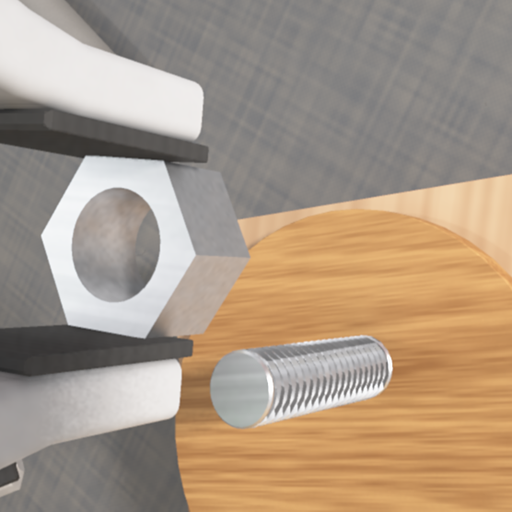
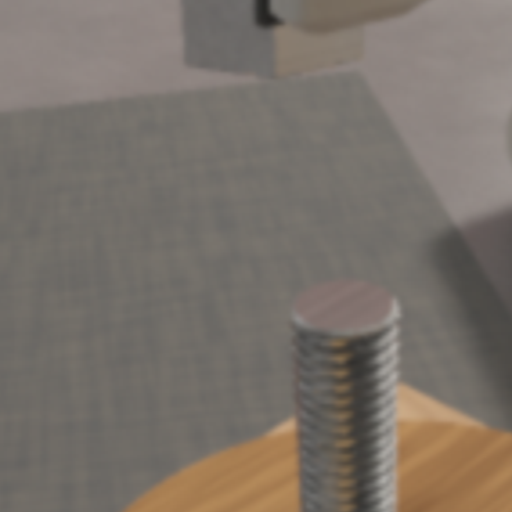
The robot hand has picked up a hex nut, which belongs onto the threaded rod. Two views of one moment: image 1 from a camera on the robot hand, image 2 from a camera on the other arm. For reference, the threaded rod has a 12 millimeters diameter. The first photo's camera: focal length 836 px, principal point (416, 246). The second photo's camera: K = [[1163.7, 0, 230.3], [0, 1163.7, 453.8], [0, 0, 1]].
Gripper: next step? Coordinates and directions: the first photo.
Swing the hex nut's tail end 3° away from the viewer, pivoting on its leading end. Shift the hex nut 19.3 mm toward the bottom of the picture and 8.7 mm away from the viewer. Then push it straight on.

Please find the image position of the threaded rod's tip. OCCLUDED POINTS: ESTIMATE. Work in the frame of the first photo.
(239, 389)

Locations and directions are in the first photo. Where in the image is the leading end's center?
(176, 248)

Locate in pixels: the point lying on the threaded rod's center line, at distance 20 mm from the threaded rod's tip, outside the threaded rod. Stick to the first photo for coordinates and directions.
(138, 408)

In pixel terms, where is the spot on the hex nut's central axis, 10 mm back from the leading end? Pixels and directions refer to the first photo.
(116, 244)

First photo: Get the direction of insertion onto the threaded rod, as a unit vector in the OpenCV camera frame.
[0.44, 0.04, 0.90]

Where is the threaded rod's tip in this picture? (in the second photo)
(344, 304)

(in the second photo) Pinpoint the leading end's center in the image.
(272, 47)

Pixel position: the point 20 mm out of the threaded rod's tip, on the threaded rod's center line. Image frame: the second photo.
(341, 127)

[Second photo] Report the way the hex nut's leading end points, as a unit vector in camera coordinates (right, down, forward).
[0.04, 0.81, 0.59]

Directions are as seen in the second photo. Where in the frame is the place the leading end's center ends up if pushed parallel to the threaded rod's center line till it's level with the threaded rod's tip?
(281, 224)

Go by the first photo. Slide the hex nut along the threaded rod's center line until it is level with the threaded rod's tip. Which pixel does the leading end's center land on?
(280, 254)
